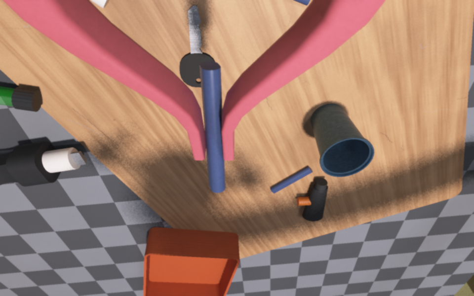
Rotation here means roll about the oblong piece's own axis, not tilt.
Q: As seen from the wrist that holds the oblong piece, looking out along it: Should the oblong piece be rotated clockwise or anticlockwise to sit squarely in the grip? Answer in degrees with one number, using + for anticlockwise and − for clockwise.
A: -19
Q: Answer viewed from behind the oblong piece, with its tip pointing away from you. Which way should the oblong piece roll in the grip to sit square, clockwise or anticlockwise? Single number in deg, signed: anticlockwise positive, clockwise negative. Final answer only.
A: -19
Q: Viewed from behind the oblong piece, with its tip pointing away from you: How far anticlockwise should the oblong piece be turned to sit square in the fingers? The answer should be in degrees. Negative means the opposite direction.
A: -19
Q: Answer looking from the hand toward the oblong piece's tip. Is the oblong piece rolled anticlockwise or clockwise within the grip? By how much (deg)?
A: Anticlockwise, 19°
